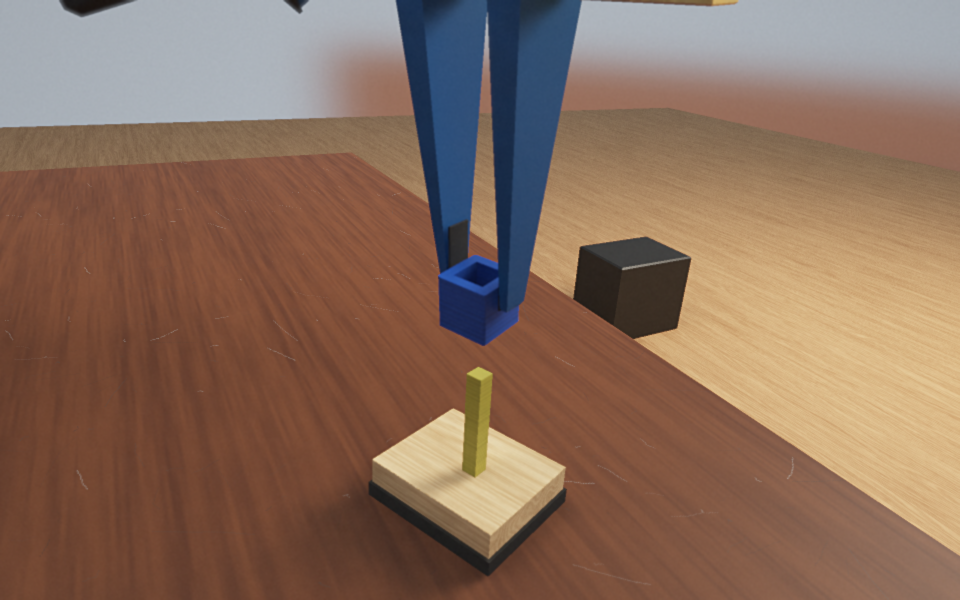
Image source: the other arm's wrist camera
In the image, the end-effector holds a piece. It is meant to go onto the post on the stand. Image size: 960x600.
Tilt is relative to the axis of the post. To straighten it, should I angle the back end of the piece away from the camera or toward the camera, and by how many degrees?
Away from the camera, 7 degrees
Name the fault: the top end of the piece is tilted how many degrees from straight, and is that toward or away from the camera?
7 degrees toward the camera
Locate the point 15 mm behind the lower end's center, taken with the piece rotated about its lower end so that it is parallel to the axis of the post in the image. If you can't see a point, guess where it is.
[481, 283]
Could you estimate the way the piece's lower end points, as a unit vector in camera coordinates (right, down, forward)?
[-0.01, 0.85, 0.52]
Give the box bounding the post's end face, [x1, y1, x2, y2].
[466, 366, 492, 380]
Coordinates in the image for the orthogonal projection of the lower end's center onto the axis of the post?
[482, 322]
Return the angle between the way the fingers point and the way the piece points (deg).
4 deg
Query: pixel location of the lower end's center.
[479, 323]
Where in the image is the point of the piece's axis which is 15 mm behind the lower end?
[479, 285]
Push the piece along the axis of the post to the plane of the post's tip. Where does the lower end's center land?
[476, 374]
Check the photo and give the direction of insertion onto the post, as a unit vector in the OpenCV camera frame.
[-0.05, 0.91, 0.42]
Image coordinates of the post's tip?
[479, 373]
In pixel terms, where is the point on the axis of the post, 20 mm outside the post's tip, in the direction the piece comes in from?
[482, 323]
